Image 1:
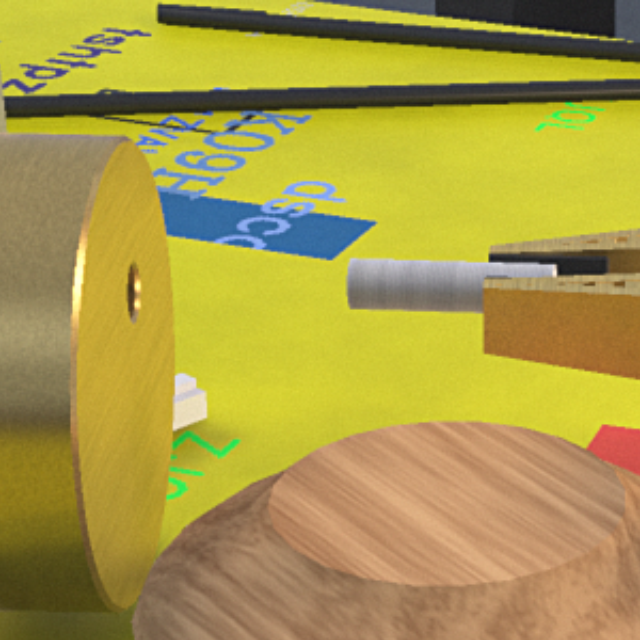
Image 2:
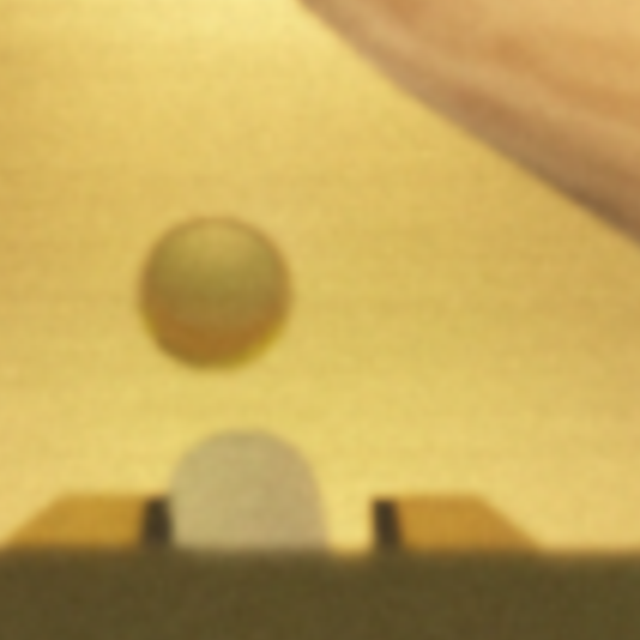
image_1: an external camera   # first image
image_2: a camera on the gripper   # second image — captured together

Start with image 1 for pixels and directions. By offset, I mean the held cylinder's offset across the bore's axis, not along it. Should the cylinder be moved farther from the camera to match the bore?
Yes
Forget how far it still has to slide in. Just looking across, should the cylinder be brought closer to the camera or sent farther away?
farther away
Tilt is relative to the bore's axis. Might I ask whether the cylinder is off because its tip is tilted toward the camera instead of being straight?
No
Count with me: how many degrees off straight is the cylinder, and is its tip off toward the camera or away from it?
3 degrees, away from the camera.
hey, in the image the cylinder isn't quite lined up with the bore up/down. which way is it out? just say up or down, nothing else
up
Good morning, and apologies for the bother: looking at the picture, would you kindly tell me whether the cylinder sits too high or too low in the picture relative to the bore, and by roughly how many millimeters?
Too high, by 2.6 mm
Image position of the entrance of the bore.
(133, 292)
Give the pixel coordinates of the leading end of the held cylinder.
(351, 283)
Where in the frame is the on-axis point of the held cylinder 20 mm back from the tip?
(453, 287)
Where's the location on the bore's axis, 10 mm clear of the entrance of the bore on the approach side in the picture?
(185, 293)
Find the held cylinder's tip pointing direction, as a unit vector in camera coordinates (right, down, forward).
[-1.00, -0.03, 0.02]
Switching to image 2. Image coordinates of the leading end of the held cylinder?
(242, 503)
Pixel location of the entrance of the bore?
(214, 294)
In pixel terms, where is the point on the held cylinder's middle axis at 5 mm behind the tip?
(246, 528)
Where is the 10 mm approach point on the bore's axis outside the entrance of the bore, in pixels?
(211, 323)
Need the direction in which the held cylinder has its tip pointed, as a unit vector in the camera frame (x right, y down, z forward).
[-0.07, -0.32, 0.94]
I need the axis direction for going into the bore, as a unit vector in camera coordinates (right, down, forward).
[-0.01, -0.31, 0.95]
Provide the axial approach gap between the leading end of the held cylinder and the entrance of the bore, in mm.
42.8 mm
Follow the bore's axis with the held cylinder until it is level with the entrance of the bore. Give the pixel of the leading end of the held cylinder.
(249, 344)
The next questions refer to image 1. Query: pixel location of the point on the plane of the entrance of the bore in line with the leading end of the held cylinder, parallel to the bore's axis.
(129, 278)
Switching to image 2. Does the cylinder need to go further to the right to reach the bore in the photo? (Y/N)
N
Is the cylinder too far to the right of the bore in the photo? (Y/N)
Y
